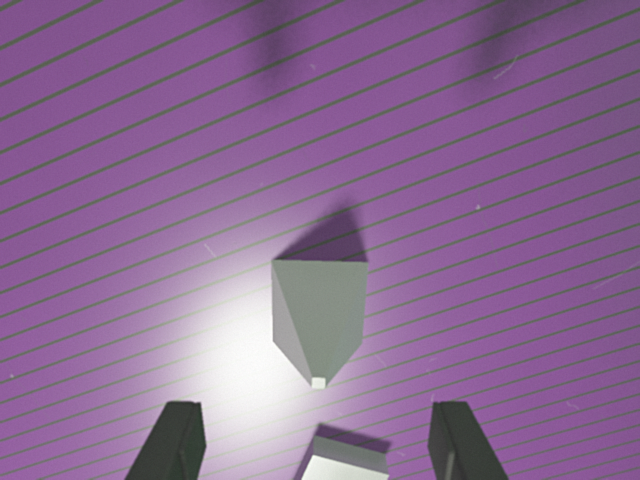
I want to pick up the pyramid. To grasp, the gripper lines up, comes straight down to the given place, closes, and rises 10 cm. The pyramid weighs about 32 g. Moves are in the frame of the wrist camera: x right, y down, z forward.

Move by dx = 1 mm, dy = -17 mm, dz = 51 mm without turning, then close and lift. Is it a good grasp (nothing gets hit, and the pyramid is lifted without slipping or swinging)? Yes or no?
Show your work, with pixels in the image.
Open fingertips: [243, 322] and [399, 322]
Their height above the table: 34 mm
Way in: clear.
The fingers overlap it by 12 mm from their tips.
Width at the pads: 16 mm
Once gripped, the pads press on it about 20° from head-on.
Weight: about 32 g
Center of mass: [318, 321], 7 mm horizontally from the middle of where it's gripped
The pads can hold that.
Answer: Yes
